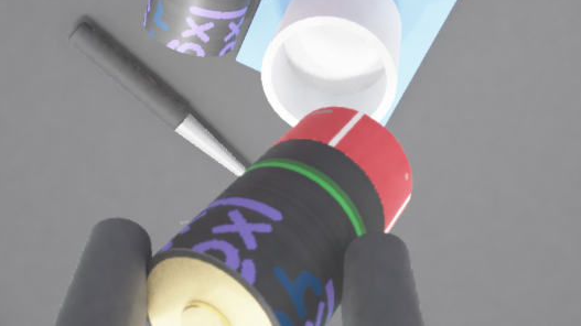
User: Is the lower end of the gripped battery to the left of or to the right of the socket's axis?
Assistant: Right

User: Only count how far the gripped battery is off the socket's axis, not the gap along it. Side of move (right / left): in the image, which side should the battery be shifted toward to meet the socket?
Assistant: Left

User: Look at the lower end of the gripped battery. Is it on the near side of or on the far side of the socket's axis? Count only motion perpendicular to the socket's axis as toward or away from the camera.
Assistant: Far side

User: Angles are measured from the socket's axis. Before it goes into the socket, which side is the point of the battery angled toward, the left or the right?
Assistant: It's angled toward the right.

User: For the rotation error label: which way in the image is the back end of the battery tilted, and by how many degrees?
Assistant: Left, 18°
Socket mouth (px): [327, 79]
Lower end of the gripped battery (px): [348, 166]
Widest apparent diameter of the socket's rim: 118 px
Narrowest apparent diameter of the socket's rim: 103 px
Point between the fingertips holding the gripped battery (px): [247, 269]
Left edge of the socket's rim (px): [271, 65]
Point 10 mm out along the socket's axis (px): [323, 94]
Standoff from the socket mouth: 41 mm
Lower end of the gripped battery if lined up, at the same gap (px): [307, 152]
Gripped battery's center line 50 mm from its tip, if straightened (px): [322, 315]
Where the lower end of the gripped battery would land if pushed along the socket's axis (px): [362, 90]
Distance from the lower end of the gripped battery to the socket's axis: 11 mm
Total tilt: 19°
